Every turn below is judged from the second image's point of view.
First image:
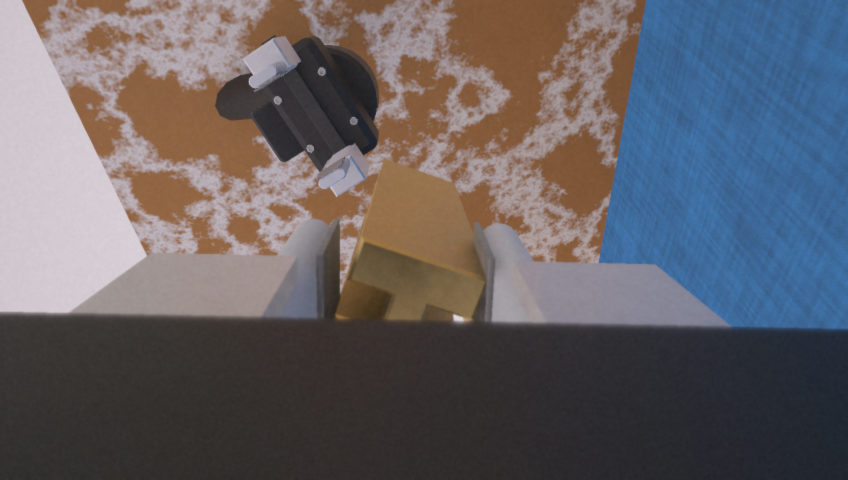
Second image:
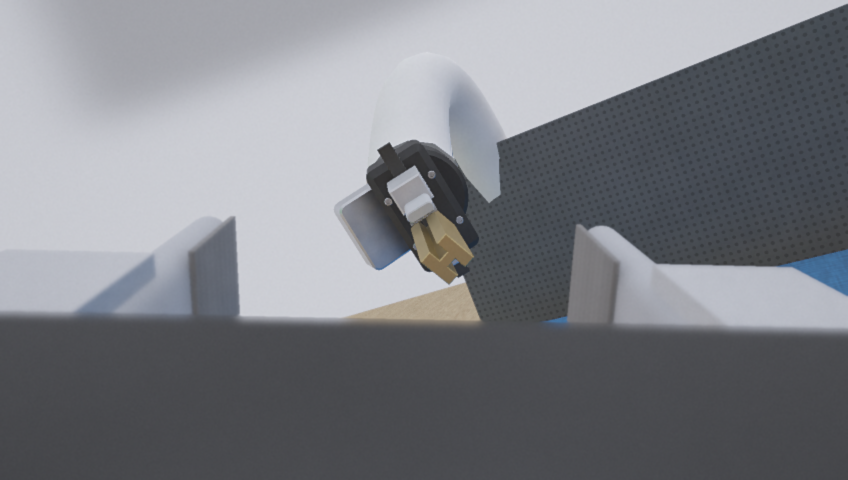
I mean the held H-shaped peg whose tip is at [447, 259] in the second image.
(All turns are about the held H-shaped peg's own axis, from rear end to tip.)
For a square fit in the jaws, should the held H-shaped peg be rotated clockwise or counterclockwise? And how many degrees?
Clockwise, 18°
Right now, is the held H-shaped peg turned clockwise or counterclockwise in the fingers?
Counterclockwise
